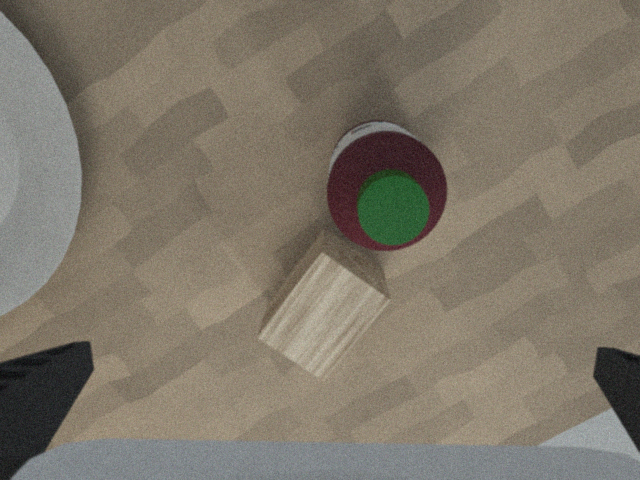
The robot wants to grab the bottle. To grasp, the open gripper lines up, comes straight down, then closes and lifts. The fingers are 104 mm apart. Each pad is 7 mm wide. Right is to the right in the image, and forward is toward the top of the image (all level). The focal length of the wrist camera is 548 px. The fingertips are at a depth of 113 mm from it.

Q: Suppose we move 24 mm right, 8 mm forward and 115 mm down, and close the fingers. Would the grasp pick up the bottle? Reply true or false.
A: true

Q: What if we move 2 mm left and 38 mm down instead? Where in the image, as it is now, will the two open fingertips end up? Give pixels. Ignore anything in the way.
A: [143, 288] and [523, 291]

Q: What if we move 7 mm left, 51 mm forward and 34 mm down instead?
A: [99, 97] and [532, 95]

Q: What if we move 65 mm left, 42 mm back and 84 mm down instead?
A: [34, 344] and [305, 347]
